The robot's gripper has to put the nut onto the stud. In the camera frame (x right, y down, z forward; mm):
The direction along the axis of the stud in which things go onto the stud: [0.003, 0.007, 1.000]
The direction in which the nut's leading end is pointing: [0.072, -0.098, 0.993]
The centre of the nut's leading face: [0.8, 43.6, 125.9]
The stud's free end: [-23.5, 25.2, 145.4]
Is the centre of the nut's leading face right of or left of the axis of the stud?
right
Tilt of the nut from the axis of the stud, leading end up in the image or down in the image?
up
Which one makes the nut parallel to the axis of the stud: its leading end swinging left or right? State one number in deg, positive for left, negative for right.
4
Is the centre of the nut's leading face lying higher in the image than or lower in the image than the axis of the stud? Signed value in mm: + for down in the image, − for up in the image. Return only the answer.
18.5
